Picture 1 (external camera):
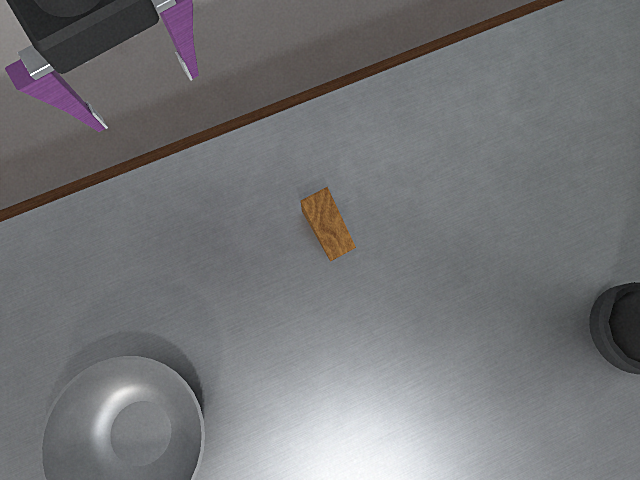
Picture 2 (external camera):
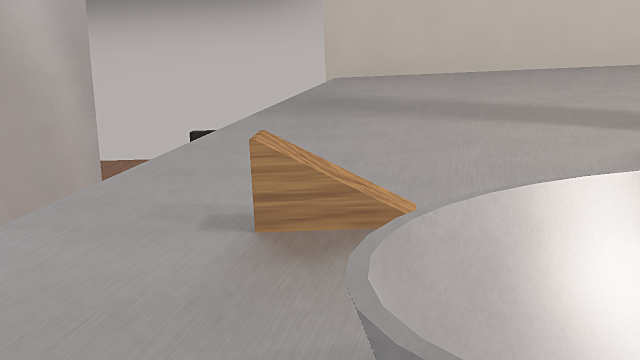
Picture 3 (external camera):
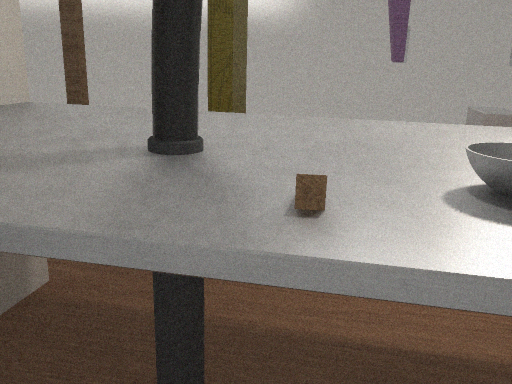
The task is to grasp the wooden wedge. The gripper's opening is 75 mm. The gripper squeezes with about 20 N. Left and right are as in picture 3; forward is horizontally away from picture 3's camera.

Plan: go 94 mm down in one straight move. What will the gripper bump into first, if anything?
Nothing
